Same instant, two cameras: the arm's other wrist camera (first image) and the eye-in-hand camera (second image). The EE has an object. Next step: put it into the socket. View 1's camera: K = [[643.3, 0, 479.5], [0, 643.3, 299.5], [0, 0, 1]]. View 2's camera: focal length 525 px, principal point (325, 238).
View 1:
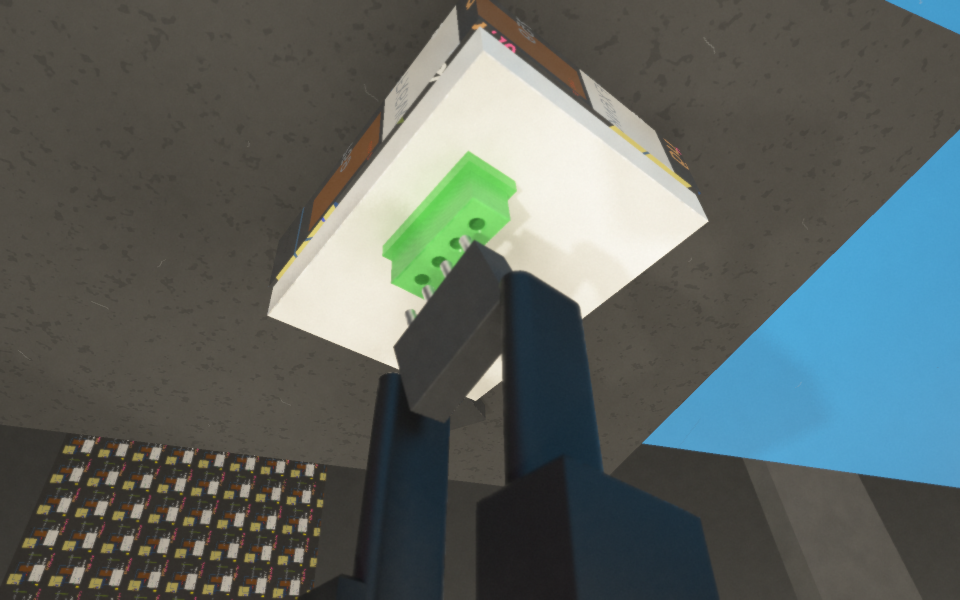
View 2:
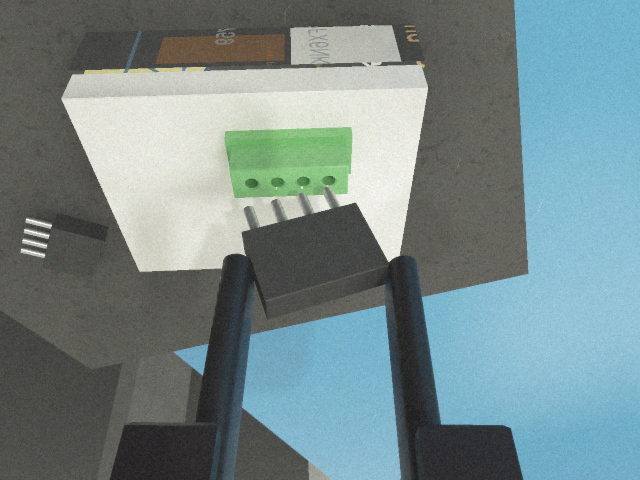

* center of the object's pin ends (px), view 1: (437, 278)
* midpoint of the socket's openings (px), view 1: (448, 254)
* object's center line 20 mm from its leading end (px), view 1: (456, 323)
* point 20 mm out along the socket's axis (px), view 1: (451, 310)
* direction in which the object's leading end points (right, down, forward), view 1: [-0.27, -0.53, 0.80]
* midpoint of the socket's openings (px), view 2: (290, 183)
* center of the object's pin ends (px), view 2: (288, 199)
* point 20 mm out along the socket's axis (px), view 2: (290, 231)
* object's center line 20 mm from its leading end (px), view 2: (310, 250)
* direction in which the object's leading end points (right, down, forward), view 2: [-0.34, -0.73, 0.59]
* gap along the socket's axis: 11 mm
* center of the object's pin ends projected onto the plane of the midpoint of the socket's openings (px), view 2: (288, 174)
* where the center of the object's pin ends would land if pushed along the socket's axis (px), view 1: (436, 249)
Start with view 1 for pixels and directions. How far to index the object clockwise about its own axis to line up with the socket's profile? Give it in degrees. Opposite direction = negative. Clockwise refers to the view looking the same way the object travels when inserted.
-1
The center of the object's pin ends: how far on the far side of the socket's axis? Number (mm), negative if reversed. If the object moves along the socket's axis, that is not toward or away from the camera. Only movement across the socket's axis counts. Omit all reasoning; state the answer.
-2
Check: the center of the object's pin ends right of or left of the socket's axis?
left
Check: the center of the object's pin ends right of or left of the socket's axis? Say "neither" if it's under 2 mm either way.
left
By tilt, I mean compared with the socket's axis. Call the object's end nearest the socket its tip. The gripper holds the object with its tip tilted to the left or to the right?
The tip is tilted to the left.
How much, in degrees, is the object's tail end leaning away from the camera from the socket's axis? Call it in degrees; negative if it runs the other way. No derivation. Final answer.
-13
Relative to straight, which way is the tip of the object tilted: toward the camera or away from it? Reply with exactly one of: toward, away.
away
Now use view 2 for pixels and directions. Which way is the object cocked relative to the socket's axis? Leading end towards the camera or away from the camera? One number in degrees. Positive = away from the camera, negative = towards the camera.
-1
